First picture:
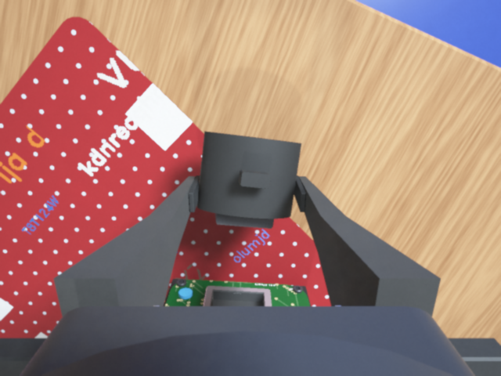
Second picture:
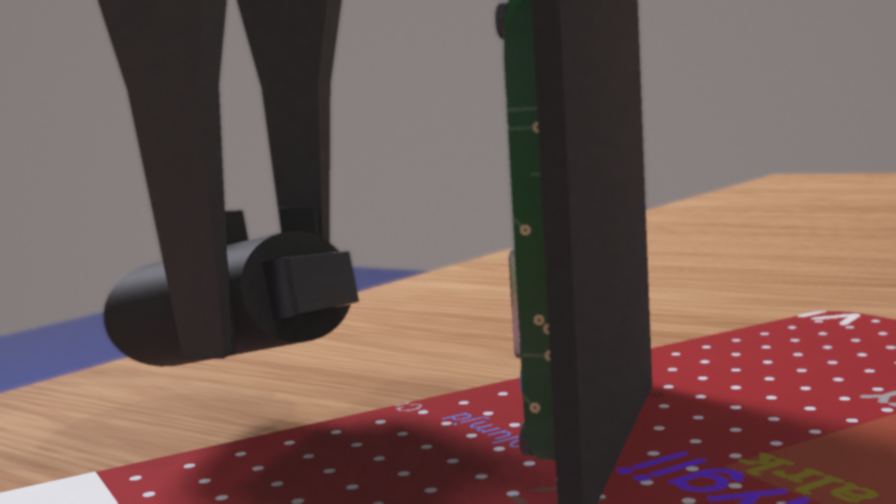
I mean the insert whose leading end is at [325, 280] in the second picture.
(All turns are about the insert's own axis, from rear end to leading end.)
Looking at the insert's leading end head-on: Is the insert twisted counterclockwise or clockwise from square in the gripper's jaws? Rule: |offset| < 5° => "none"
clockwise
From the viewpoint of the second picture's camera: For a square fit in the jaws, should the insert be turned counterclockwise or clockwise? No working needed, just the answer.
counterclockwise
